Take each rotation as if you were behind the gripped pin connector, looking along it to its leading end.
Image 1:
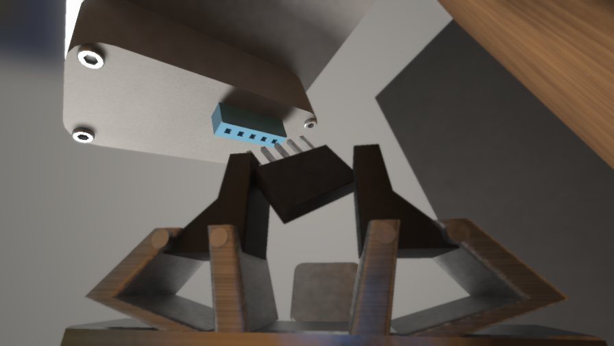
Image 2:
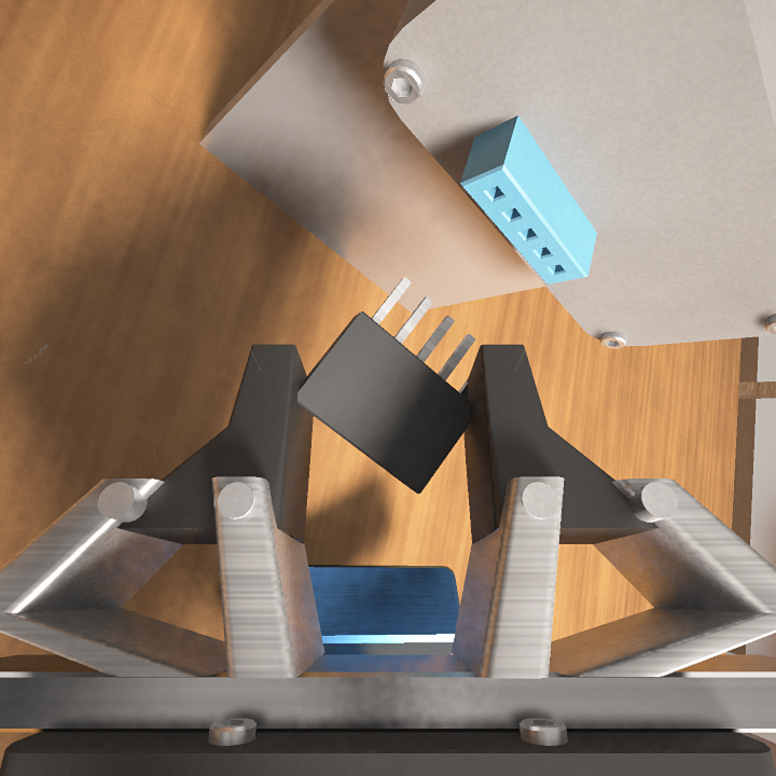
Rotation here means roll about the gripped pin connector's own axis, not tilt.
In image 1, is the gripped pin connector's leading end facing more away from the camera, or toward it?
Away
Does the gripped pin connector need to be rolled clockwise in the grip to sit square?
No
